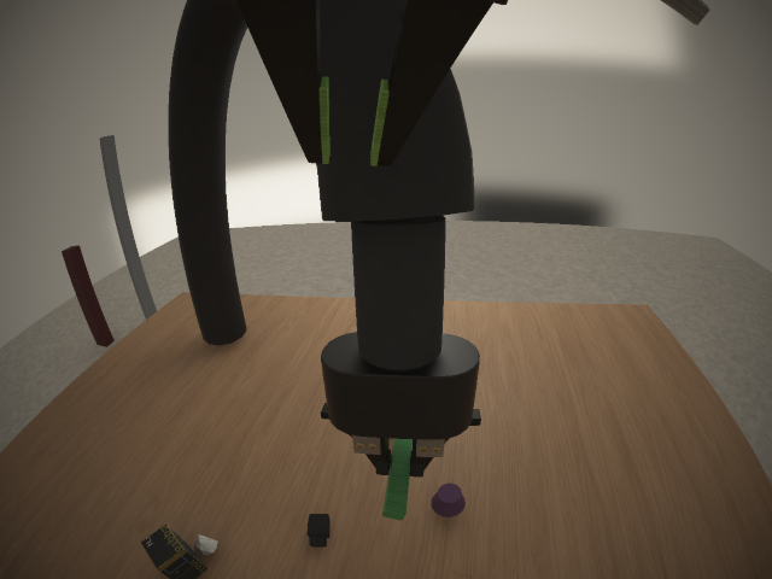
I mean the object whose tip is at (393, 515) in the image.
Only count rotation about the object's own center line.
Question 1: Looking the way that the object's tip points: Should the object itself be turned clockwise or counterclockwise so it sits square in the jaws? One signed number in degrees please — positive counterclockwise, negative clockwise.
-17
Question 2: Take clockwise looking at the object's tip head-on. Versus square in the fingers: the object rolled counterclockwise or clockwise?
Clockwise
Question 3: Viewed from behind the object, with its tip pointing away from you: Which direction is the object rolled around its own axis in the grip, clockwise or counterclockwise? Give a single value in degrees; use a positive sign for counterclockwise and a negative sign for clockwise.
17
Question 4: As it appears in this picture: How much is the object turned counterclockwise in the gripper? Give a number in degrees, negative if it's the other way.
-17
